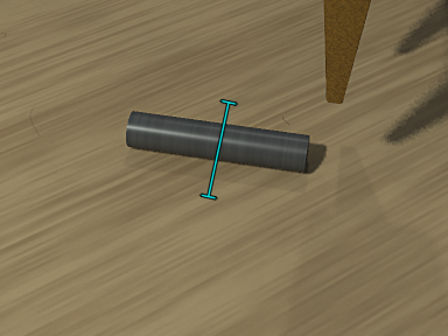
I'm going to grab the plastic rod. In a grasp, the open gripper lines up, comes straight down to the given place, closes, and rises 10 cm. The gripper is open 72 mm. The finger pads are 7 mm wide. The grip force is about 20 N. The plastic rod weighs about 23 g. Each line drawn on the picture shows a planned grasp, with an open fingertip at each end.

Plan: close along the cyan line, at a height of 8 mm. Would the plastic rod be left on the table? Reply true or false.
false
